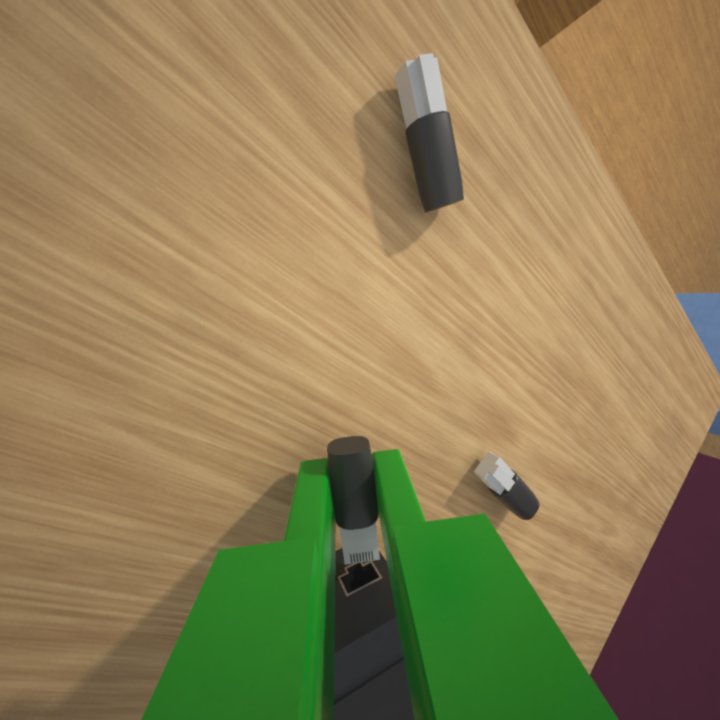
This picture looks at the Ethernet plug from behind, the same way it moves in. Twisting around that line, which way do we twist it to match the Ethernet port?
Counterclockwise.
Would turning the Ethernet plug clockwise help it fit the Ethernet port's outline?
No.
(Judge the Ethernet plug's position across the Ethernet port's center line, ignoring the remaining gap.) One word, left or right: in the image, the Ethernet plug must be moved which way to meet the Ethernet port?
left
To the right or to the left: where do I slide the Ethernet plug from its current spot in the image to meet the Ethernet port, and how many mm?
To the left, 1.7 mm
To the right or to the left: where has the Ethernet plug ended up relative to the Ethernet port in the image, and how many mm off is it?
To the right, 1.7 mm
